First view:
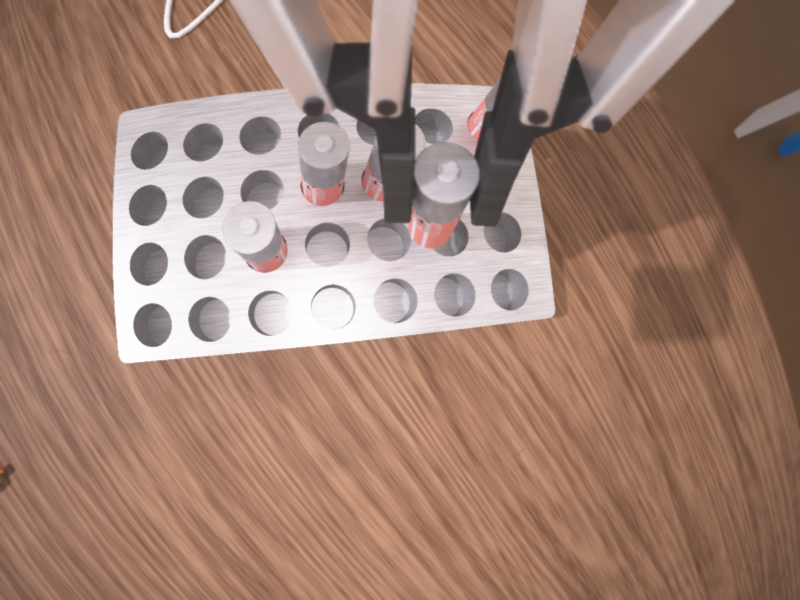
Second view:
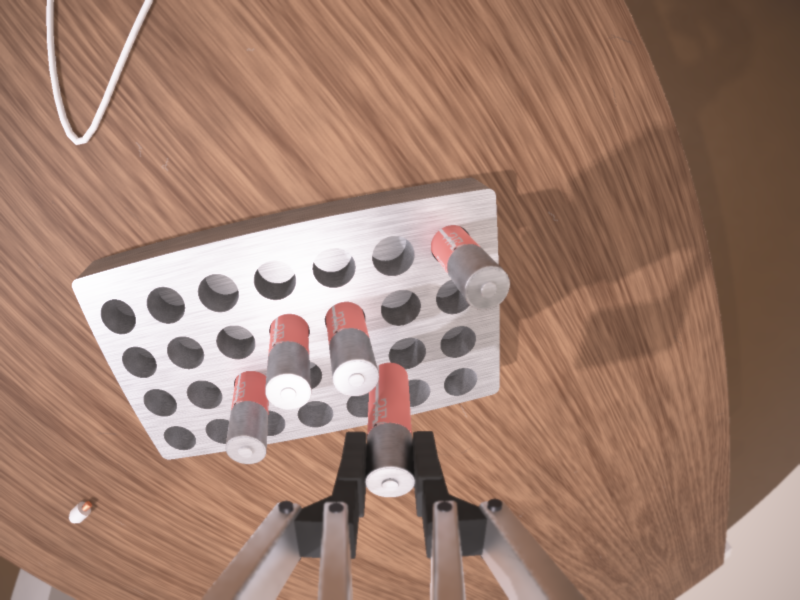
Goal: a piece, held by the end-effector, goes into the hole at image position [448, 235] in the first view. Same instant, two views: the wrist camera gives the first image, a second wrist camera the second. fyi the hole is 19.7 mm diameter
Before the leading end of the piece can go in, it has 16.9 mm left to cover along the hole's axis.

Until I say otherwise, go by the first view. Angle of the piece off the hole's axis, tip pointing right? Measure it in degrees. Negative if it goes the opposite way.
+9.8
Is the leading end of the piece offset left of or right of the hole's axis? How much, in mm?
12.7 mm left
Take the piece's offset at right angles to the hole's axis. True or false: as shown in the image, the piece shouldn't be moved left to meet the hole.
True
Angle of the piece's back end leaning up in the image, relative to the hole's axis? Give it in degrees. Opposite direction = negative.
+0.8
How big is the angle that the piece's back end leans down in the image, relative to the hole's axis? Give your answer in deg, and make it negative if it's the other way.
-0.8
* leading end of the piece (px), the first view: [430, 227]
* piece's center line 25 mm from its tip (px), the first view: [435, 210]
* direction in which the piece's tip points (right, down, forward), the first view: [0.01, 0.07, 1.00]
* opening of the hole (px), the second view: [407, 353]
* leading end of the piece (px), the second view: [389, 377]
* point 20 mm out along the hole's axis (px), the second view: [416, 377]
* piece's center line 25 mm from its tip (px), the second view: [389, 412]
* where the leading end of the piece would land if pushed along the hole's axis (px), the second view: [383, 357]
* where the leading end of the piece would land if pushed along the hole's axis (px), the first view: [421, 235]
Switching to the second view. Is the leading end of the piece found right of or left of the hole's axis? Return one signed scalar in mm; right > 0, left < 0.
-12.4
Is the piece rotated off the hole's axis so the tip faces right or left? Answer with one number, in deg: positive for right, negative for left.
+9.3
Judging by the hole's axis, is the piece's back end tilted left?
yes
